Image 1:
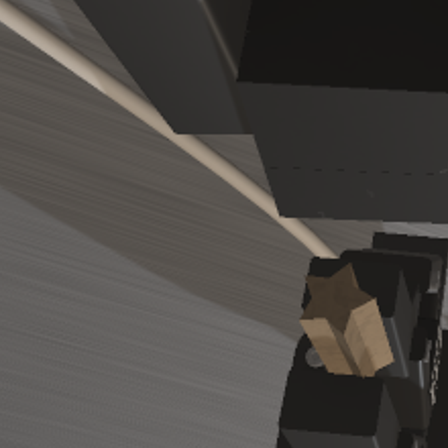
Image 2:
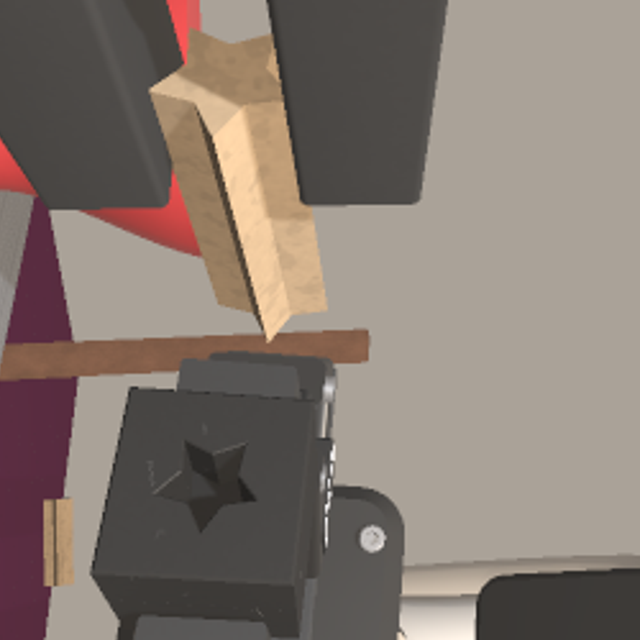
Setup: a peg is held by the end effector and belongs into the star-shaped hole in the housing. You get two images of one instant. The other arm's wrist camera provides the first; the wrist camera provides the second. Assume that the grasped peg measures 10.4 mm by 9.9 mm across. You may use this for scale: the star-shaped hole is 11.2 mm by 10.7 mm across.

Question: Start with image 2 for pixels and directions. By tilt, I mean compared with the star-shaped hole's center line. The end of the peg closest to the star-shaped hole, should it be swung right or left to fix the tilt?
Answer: It should be swung left.

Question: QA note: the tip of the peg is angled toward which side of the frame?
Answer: Right

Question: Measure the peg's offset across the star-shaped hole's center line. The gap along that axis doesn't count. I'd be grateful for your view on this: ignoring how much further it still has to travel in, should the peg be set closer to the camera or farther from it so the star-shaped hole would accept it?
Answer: closer

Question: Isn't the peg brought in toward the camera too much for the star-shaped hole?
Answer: No

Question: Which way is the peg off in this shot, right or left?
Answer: It's off to the right.

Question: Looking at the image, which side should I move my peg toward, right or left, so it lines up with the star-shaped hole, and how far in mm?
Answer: Left, 9.8 mm
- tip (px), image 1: (334, 298)
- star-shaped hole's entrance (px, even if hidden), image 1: (394, 137)
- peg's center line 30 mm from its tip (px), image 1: (360, 357)
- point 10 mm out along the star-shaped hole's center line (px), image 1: (397, 182)
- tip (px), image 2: (275, 292)
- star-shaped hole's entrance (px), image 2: (208, 480)
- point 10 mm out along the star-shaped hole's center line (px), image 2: (199, 446)
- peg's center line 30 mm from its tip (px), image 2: (228, 92)
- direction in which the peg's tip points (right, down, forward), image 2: [-0.05, 0.49, 0.87]
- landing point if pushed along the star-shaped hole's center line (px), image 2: (285, 416)
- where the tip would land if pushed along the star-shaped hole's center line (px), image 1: (308, 194)
